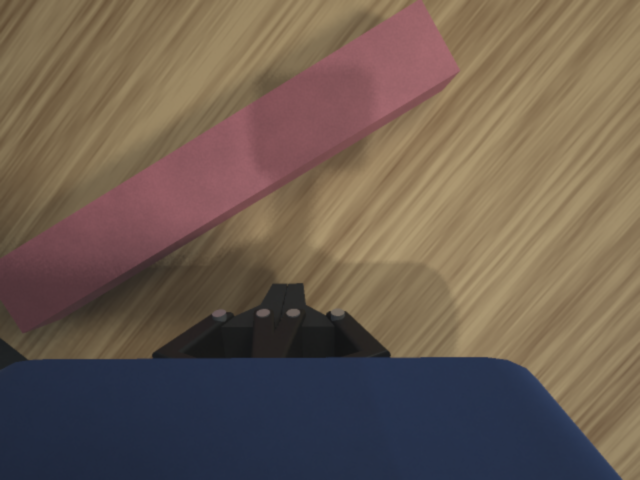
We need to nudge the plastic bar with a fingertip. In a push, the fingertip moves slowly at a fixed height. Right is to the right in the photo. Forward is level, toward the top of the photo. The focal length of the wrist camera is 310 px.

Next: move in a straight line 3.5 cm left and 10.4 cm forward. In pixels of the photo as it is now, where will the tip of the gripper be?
[204, 58]

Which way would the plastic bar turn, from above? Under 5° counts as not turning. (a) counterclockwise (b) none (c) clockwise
a
